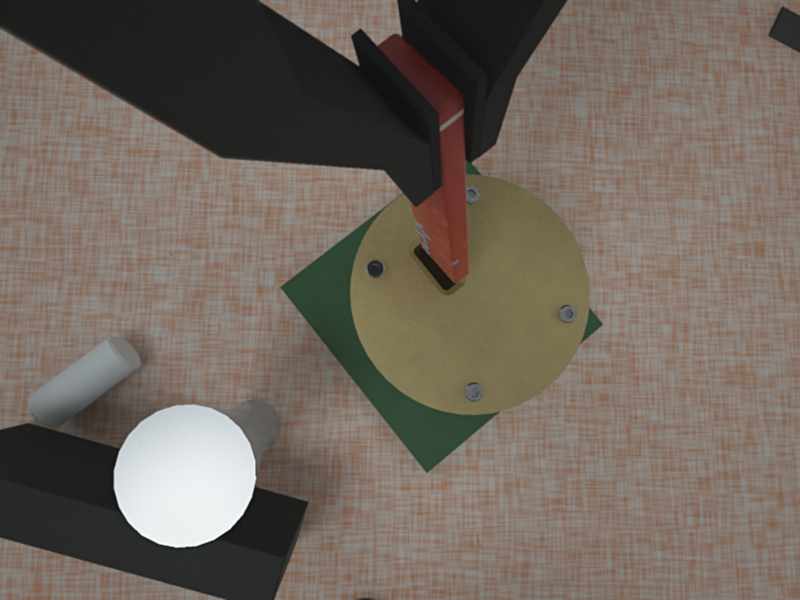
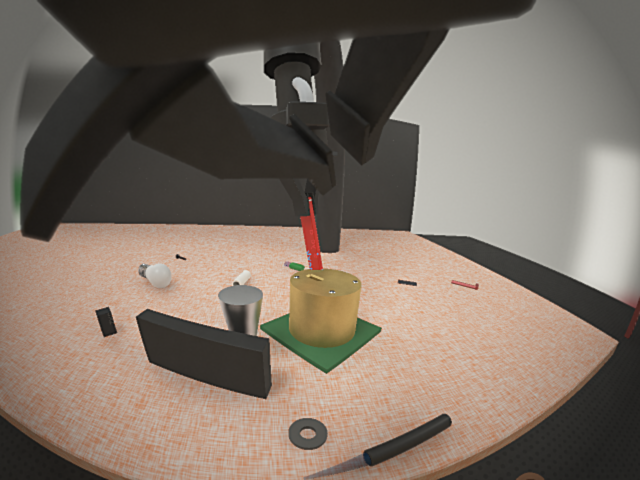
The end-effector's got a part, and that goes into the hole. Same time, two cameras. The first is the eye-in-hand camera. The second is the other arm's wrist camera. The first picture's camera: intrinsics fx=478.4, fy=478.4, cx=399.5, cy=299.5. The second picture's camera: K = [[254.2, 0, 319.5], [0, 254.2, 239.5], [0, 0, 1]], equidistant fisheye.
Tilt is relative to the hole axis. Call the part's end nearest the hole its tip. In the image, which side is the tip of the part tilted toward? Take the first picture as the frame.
Right

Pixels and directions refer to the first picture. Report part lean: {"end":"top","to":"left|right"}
{"end":"top","to":"left"}

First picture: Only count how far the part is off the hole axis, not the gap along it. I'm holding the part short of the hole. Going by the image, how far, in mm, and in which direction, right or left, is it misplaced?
1.2 mm, right

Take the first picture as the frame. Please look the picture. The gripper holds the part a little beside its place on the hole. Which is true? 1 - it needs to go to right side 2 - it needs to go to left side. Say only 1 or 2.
2

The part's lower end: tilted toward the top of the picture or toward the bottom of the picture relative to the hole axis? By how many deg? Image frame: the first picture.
11° down

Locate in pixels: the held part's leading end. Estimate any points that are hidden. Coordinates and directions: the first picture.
[445, 259]

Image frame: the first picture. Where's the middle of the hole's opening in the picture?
[437, 263]

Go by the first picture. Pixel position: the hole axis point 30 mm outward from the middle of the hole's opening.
[451, 246]

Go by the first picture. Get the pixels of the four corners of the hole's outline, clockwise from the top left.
[412, 249], [428, 236], [463, 278], [446, 292]

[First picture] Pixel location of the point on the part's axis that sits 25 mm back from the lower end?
[440, 227]

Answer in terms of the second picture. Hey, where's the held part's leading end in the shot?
[316, 269]

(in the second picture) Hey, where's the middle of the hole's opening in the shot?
[314, 277]

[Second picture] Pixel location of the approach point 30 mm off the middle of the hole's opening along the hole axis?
[316, 253]

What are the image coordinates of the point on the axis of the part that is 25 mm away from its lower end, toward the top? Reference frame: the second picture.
[312, 248]

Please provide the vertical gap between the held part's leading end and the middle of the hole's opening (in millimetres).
10.4

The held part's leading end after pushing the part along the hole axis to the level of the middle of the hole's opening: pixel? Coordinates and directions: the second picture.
[315, 277]

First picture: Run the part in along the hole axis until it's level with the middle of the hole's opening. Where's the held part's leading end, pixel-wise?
[440, 264]

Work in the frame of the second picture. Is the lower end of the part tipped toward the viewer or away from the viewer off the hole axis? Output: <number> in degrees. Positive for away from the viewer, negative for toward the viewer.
-9

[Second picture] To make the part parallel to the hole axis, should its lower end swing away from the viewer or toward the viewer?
Away
